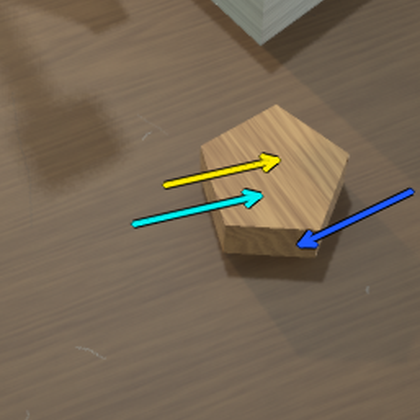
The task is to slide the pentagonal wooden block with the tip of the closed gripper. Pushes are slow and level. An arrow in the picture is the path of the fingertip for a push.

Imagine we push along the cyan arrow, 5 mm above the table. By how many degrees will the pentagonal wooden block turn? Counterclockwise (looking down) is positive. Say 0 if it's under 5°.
0
